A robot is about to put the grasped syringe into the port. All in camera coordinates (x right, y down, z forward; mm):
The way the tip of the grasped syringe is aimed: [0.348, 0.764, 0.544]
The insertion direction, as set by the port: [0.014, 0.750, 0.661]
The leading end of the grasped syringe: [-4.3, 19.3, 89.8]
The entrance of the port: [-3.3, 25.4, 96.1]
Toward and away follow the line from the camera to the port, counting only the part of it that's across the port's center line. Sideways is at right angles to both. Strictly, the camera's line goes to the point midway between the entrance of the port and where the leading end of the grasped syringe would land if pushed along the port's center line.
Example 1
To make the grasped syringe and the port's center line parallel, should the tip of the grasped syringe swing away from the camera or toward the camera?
away

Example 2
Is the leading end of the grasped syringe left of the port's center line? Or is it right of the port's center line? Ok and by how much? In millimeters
1.0 mm left

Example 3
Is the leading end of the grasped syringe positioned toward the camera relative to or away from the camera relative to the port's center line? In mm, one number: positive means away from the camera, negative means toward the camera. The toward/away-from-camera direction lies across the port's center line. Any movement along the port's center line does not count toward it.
-0.6

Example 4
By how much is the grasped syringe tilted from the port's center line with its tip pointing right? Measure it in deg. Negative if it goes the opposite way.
+19
